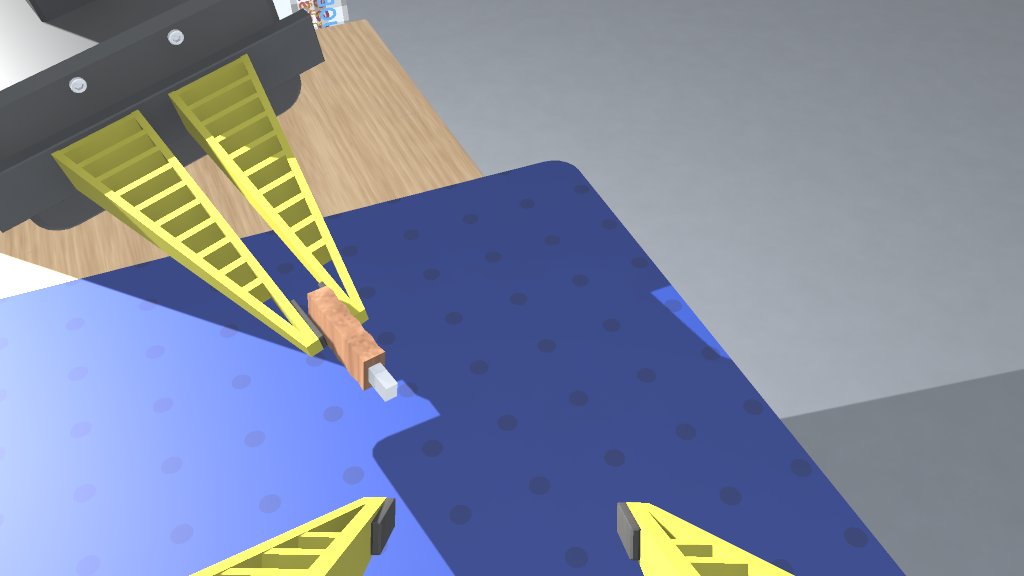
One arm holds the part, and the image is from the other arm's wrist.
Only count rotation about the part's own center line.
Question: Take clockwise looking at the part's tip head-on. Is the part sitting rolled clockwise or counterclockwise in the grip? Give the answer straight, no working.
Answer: clockwise

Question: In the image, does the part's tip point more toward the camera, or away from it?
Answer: toward
